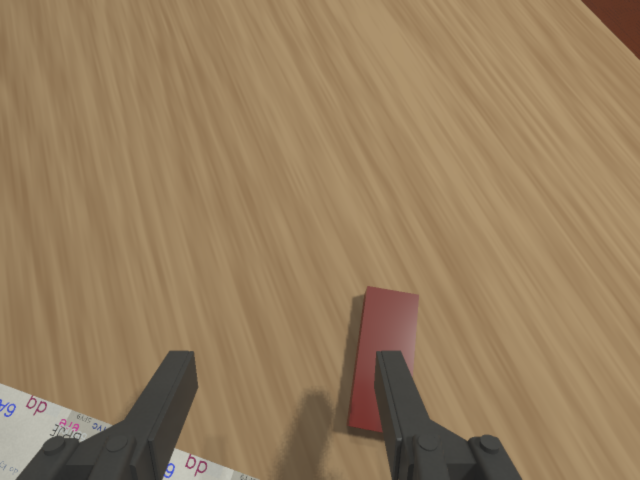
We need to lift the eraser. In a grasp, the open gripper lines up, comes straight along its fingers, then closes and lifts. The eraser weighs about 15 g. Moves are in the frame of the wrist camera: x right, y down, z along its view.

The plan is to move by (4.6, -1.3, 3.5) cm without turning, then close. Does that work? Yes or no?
No

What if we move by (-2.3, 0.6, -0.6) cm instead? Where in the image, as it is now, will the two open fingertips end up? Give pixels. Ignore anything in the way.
(121, 393) and (307, 392)

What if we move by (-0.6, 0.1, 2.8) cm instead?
(202, 350) and (350, 350)

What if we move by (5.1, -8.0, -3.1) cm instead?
(354, 105) and (582, 106)

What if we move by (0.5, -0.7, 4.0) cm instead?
(234, 325) and (373, 325)

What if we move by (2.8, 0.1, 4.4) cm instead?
(288, 339) and (423, 339)

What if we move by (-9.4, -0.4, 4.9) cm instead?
(26, 326) and (159, 326)

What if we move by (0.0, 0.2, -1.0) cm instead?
(187, 384) and (378, 384)

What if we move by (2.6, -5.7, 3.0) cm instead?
(282, 209) and (428, 209)
